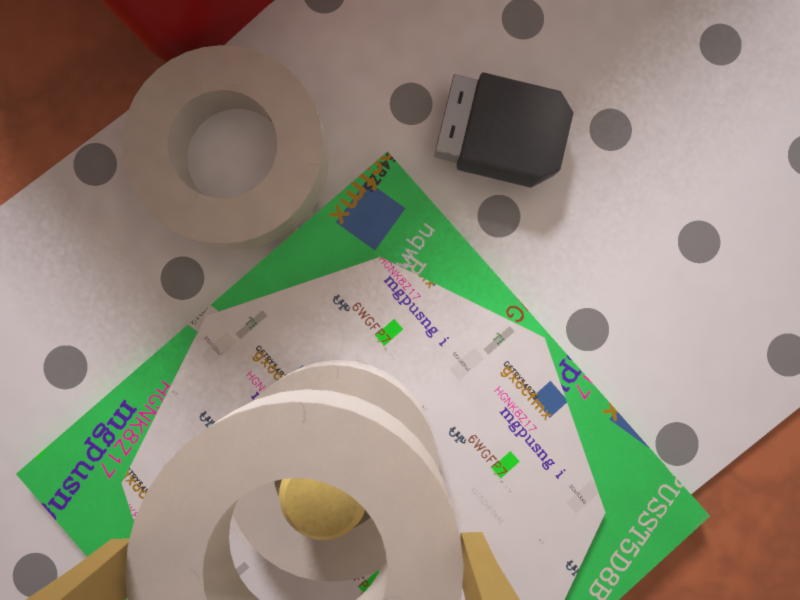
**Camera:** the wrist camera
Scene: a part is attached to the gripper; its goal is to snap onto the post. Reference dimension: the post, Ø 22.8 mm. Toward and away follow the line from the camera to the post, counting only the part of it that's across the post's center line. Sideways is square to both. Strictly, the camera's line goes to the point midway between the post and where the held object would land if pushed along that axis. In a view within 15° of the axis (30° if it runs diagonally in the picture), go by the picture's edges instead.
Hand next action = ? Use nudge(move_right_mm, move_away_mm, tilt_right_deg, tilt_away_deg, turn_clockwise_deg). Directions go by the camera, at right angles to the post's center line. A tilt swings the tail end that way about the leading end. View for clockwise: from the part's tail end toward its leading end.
nudge(-0.3, -1.0, 0, 0, 0)
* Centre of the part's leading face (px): (309, 535)
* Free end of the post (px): (322, 498)
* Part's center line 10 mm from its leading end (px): (297, 564)
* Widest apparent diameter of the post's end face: 75 px
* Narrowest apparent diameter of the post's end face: 74 px
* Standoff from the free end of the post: 14 mm
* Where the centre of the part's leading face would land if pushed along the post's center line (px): (321, 502)
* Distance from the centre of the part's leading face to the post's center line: 1 mm
